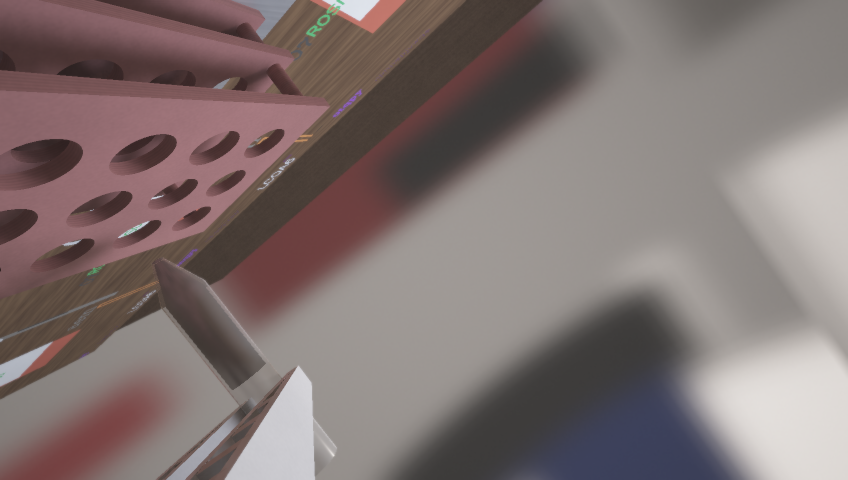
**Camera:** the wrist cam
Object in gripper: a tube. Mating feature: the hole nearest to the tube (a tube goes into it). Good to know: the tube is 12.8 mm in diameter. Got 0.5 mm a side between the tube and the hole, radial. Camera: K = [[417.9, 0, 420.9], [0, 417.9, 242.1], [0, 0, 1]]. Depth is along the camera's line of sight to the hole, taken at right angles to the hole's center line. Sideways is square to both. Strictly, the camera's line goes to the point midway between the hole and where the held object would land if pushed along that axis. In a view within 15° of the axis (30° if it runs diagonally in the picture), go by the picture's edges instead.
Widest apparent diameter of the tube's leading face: 13 px
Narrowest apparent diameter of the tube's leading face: 3 px
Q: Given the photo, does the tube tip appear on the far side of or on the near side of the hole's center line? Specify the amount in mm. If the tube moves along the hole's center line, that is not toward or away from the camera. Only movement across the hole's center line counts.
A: Near side, 5.8 mm
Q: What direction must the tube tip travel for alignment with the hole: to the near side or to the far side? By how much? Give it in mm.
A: Far side, 5.8 mm
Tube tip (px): (157, 260)
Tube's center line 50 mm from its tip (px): (268, 400)
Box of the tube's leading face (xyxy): [151, 257, 163, 264]
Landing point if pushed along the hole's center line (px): (132, 229)
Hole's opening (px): (137, 234)
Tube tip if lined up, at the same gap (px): (161, 264)
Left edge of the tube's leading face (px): (151, 264)
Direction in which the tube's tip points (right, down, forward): [-0.60, -0.80, -0.06]
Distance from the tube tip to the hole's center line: 5.8 mm
